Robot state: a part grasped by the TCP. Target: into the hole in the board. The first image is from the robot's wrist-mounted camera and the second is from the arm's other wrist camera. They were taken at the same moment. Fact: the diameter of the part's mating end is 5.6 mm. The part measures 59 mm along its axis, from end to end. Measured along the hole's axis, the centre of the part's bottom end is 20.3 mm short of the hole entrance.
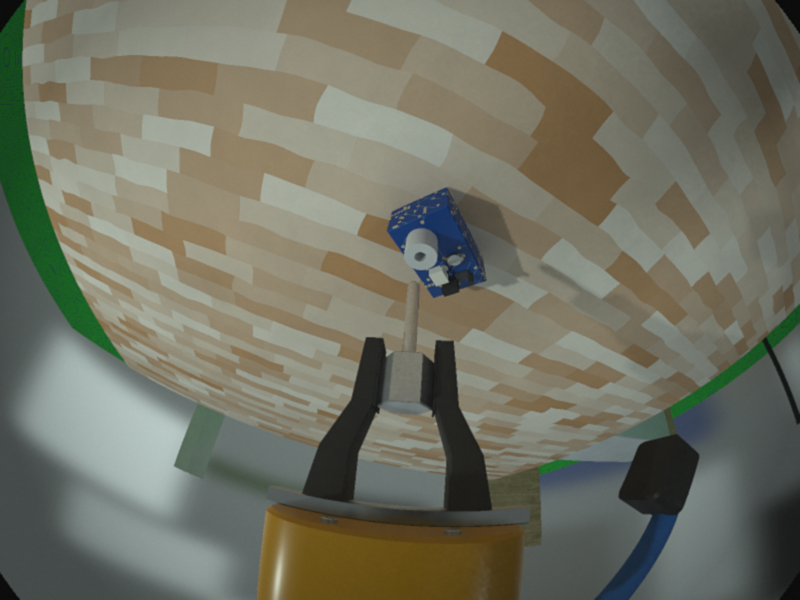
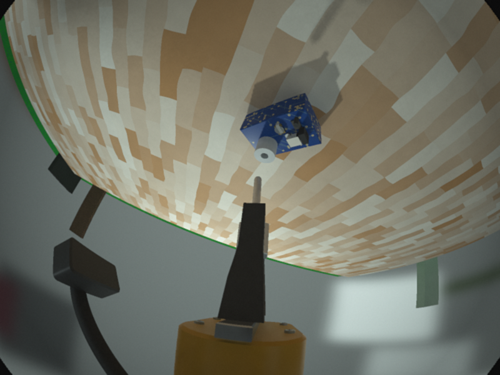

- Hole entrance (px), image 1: (420, 257)
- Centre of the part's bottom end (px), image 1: (414, 282)
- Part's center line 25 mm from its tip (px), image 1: (410, 329)
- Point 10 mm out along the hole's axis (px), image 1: (419, 269)
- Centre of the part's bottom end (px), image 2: (258, 177)
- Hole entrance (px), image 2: (264, 156)
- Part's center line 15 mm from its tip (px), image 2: (256, 193)
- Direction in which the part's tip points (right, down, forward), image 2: [0.08, -0.82, 0.57]
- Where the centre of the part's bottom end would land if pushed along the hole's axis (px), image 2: (263, 157)
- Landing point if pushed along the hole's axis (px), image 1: (417, 255)

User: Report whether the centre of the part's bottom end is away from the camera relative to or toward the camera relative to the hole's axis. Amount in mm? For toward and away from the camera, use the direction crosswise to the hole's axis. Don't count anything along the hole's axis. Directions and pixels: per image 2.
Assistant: 1.9 mm away

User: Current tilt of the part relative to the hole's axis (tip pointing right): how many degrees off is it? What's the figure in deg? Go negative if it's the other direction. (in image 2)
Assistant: -9

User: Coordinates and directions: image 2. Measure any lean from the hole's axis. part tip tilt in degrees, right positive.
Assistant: -9

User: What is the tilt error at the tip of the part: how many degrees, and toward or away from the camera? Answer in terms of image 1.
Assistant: 9° toward the camera

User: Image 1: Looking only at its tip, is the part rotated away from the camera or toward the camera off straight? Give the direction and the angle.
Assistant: Toward the camera, 9°
